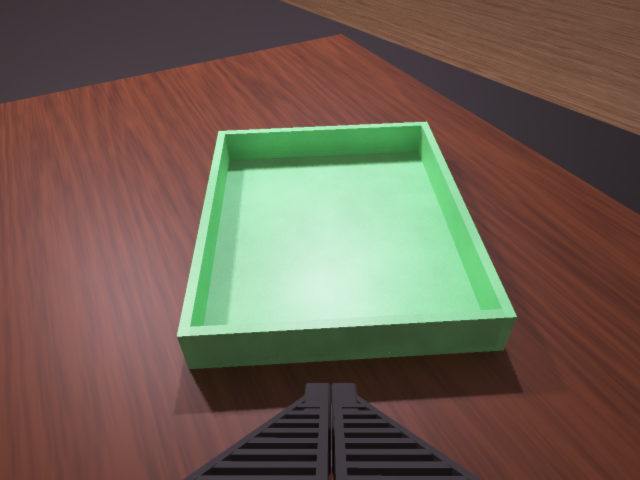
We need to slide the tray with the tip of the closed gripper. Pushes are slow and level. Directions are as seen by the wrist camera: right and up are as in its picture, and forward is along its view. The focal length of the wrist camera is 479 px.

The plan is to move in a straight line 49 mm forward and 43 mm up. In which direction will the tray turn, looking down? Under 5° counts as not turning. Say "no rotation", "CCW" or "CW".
no rotation
